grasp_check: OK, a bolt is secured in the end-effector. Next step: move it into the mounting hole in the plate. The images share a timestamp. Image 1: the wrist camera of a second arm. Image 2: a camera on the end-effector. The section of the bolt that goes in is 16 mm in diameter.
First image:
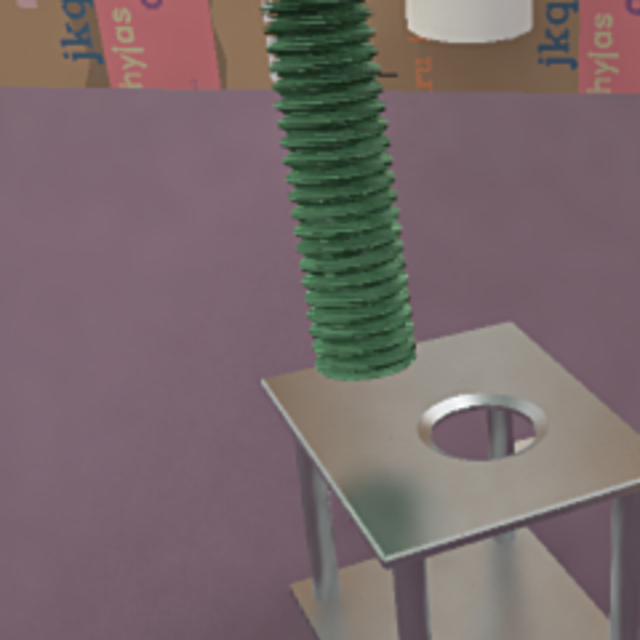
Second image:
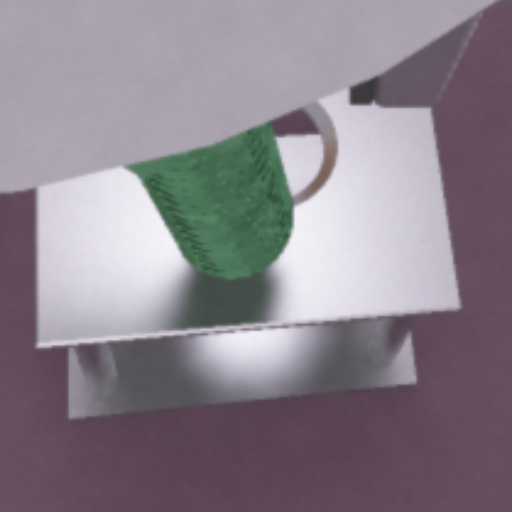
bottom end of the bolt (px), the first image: [366, 363]
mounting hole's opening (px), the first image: [483, 425]
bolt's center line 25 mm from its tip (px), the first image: [344, 203]
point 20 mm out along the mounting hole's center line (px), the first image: [479, 313]
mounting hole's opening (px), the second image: [265, 144]
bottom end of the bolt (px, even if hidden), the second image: [235, 223]
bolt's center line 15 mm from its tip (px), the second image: [218, 180]
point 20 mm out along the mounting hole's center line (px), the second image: [271, 82]
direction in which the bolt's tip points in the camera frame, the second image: [-0.01, 0.43, 0.90]
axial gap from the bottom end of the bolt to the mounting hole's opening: 13 mm
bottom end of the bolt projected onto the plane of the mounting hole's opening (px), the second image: [233, 255]
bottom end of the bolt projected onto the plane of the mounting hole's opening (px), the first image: [373, 434]
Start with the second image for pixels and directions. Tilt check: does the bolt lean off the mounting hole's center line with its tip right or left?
right
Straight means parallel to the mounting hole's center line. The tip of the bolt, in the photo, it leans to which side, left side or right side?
right
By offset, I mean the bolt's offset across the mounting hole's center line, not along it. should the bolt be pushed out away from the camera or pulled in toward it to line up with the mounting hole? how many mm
pushed out away from the camera, 17 mm
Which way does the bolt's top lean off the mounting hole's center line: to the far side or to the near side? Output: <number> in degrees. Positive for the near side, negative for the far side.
1
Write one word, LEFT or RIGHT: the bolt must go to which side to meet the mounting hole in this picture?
RIGHT
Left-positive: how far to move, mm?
-3 mm
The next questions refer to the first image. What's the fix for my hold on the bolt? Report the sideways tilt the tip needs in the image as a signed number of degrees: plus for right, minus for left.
-3°
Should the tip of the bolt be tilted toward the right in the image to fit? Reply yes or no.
no
